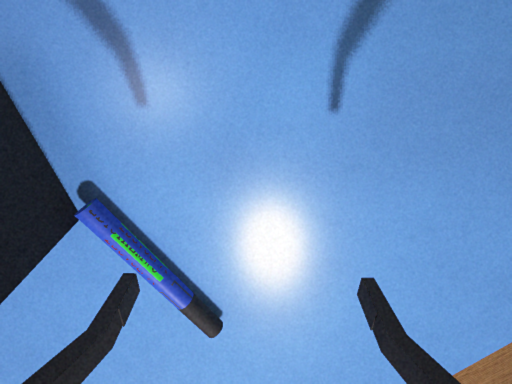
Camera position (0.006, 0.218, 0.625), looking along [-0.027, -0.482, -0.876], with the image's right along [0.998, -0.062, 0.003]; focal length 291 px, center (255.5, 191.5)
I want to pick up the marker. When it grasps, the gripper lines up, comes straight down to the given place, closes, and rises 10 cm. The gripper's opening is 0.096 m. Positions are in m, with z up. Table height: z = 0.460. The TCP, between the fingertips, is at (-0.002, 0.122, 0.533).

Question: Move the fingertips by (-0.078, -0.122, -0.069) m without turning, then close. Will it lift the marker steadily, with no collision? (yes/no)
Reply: no
